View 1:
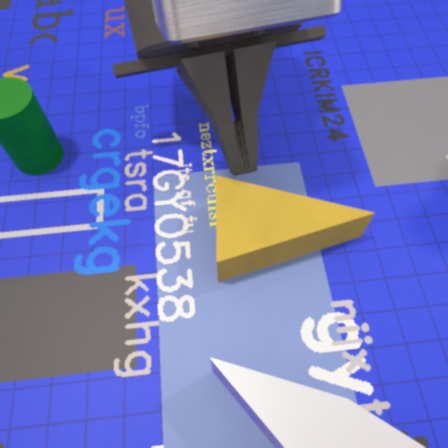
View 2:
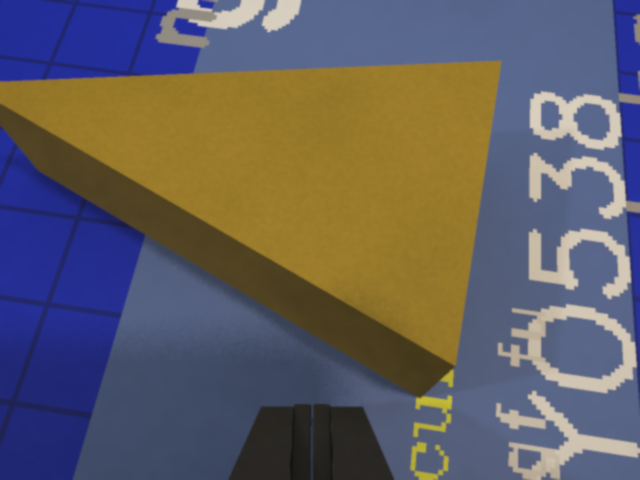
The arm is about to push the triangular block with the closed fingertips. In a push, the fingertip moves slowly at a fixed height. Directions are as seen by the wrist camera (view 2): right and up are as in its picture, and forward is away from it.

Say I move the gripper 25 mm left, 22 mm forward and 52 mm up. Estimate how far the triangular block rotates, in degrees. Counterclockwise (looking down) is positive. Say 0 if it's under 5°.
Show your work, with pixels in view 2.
The push goes from (311, 432) to (175, 101).
In view 2, it goes mostly up.
The center of mass is at (301, 198).
The push's line passes left of the center of mass.
Pushing up, left of the center of mass, turns it clockwise.
Answer: -25

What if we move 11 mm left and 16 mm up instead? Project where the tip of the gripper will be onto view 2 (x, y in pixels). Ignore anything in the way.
(236, 316)
